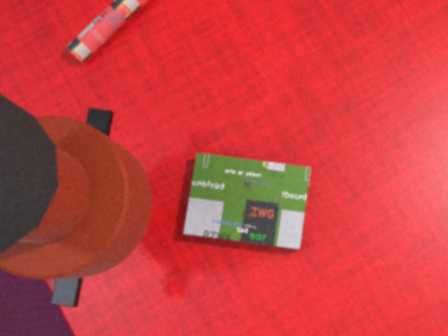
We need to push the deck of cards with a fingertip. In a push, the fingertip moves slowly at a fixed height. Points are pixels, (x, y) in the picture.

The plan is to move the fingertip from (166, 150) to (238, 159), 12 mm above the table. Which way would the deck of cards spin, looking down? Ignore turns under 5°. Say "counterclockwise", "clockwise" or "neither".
clockwise
